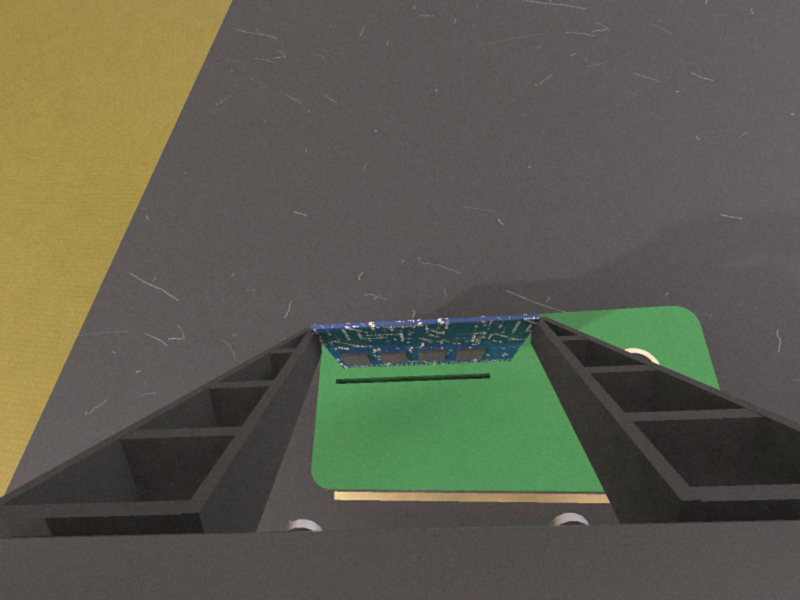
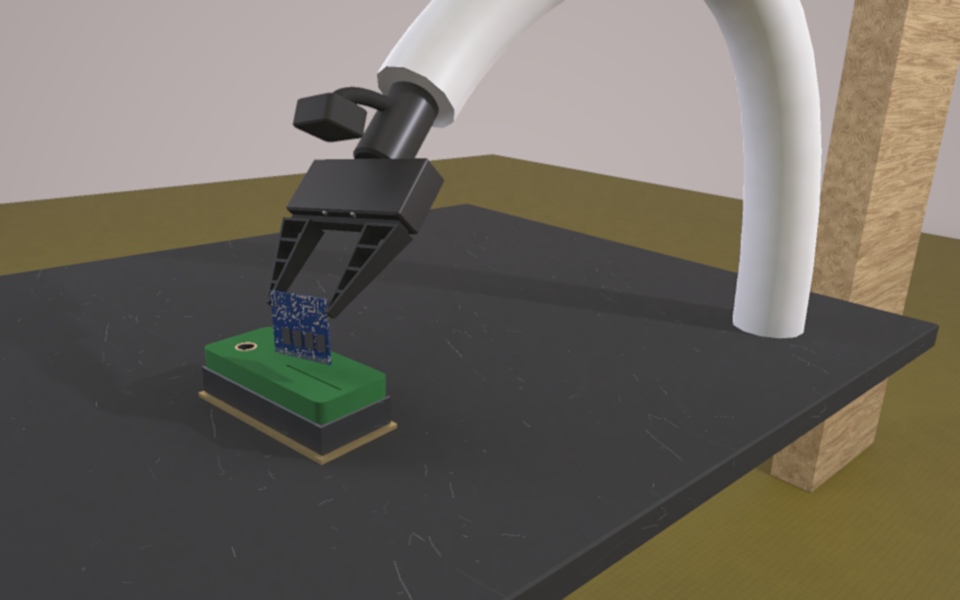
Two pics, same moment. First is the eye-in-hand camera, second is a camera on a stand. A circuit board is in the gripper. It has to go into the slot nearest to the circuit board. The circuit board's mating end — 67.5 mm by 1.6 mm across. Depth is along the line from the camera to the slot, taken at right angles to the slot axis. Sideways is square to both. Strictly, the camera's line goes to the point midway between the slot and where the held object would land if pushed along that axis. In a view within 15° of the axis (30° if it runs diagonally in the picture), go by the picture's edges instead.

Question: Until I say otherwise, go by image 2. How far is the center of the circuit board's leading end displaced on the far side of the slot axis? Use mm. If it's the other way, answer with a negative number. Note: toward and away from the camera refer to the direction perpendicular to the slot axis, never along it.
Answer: +5.5

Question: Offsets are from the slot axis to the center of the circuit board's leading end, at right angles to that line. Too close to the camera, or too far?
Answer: Too far.

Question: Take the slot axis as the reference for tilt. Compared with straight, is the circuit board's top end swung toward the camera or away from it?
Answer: The top end is swung away from the camera.

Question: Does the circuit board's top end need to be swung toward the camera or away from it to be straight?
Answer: The top end needs to be swung toward the camera.

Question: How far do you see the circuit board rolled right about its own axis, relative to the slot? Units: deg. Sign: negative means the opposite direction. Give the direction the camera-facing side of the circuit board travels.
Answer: +1.8

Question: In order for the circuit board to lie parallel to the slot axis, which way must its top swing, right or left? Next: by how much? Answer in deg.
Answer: Right, 1.7 deg

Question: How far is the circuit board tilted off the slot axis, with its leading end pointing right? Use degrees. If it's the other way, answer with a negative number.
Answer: +1.7
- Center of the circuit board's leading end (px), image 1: (425, 363)
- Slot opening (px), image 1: (410, 378)
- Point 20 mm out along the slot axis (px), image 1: (401, 366)
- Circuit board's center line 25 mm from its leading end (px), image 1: (425, 346)
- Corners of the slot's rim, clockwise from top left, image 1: (337, 379), (488, 373), (488, 378), (336, 384)
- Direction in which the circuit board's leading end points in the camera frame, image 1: [0.07, 0.37, 0.93]
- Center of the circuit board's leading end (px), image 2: (302, 358)
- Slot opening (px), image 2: (312, 377)
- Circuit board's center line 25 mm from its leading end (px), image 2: (300, 328)
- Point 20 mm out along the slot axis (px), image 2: (311, 353)
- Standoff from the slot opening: 14.2 mm
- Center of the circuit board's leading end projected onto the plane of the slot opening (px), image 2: (303, 374)
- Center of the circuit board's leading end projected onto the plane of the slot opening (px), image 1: (430, 372)
